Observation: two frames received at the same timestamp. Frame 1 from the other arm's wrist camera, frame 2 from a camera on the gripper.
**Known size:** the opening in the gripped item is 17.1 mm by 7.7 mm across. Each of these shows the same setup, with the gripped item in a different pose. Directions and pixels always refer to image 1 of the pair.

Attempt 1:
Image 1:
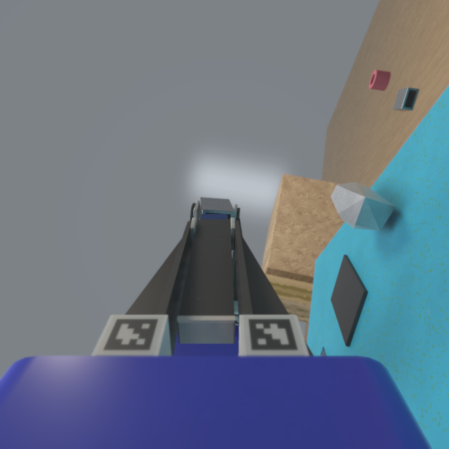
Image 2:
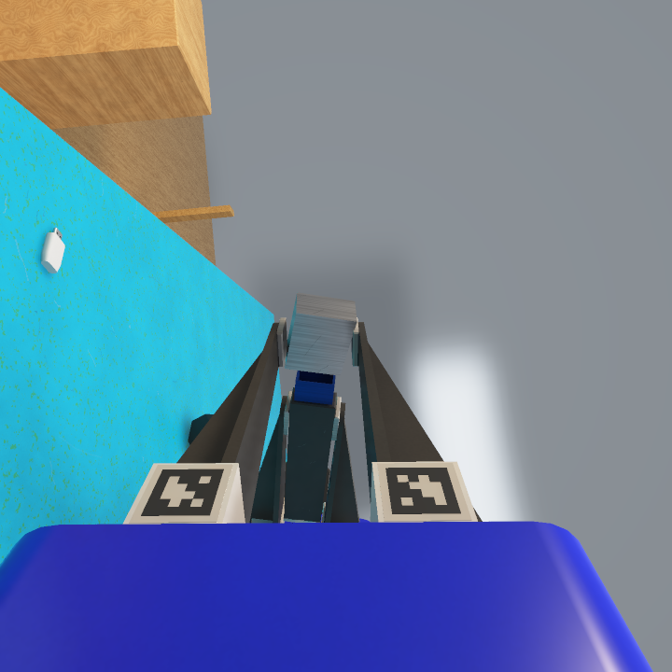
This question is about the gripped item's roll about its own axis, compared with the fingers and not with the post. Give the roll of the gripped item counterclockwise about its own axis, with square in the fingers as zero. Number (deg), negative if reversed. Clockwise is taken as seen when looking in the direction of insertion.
2

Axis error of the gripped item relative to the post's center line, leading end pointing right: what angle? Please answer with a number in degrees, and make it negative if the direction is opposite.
7

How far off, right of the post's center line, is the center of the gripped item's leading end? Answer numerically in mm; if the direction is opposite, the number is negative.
2.0

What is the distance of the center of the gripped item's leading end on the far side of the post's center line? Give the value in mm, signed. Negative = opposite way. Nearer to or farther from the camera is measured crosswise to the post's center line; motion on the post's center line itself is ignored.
5.1

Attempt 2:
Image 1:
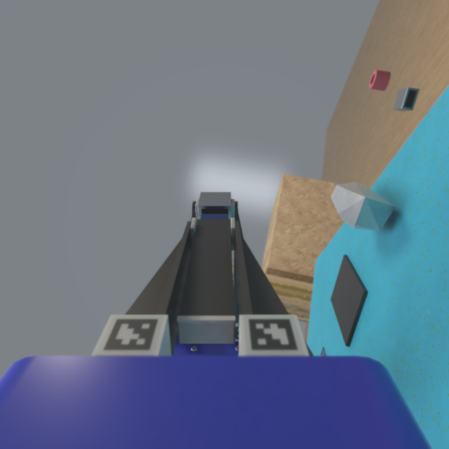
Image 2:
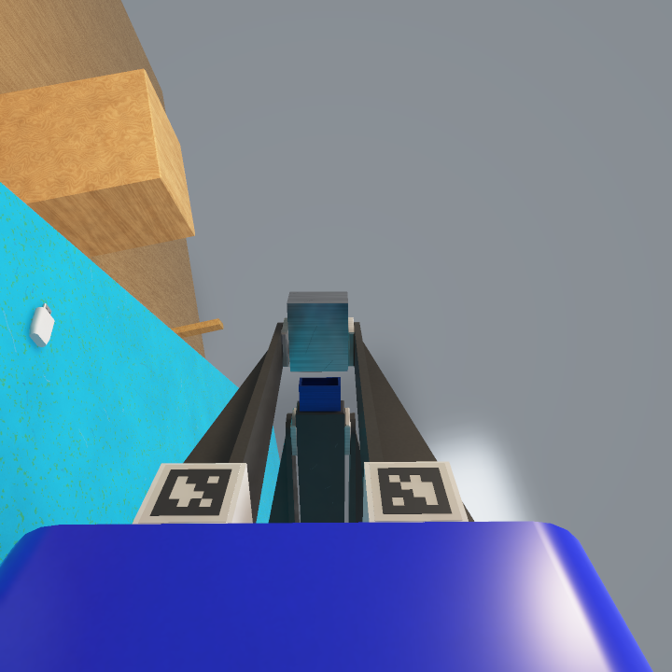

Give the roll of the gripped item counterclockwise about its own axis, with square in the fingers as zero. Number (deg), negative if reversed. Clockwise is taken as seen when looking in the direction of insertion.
0

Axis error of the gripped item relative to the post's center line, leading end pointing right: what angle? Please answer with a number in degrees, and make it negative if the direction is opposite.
0

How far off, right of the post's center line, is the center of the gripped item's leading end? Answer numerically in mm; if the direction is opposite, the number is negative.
0.0

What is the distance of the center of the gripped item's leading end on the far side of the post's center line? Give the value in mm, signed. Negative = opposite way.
0.0

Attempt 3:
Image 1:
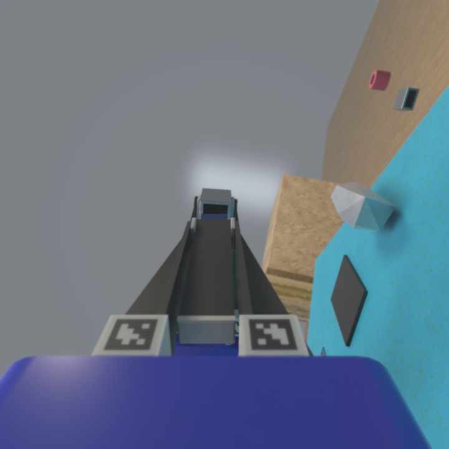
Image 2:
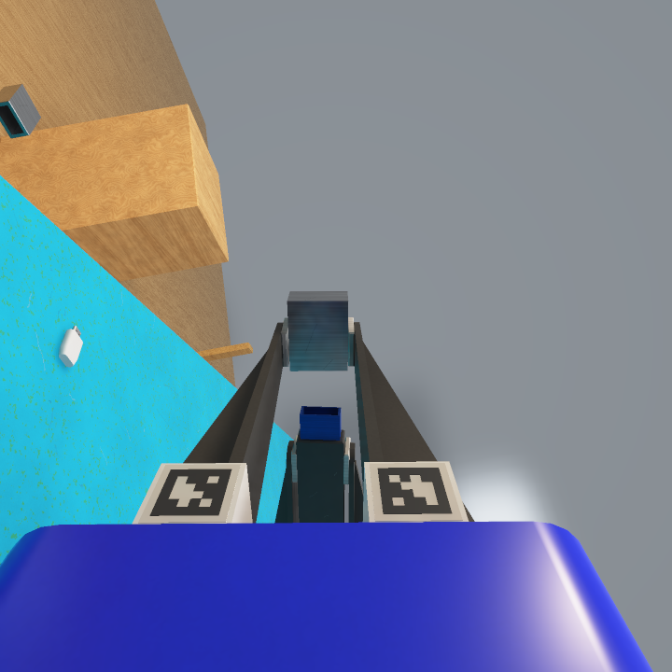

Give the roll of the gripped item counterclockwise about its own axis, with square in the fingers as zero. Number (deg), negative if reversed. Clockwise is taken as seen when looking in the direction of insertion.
0

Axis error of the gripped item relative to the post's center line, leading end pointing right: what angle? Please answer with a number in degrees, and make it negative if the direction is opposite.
0

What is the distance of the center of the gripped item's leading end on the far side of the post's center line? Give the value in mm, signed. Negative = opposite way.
2.1

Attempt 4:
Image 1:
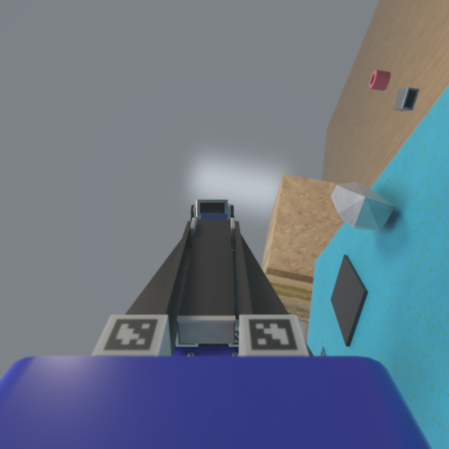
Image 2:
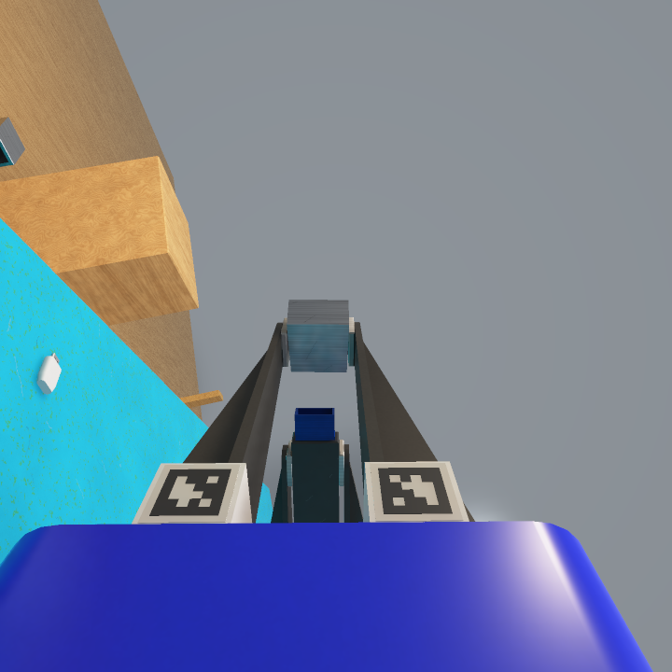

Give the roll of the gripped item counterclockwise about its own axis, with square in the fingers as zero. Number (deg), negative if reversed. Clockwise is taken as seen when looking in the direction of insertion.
0

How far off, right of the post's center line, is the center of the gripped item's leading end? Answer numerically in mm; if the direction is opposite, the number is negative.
-2.1

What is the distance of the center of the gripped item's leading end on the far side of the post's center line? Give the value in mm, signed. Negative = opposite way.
1.6
